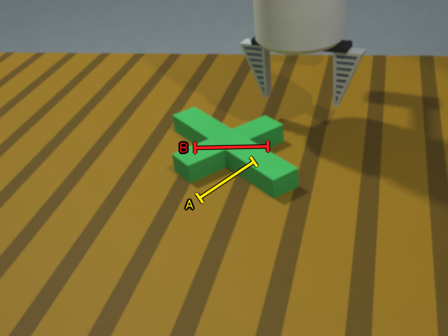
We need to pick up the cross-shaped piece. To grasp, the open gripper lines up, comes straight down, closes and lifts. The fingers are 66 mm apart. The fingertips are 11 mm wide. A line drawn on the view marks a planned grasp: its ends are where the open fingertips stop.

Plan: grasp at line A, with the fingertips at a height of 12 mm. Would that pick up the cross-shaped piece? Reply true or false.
false
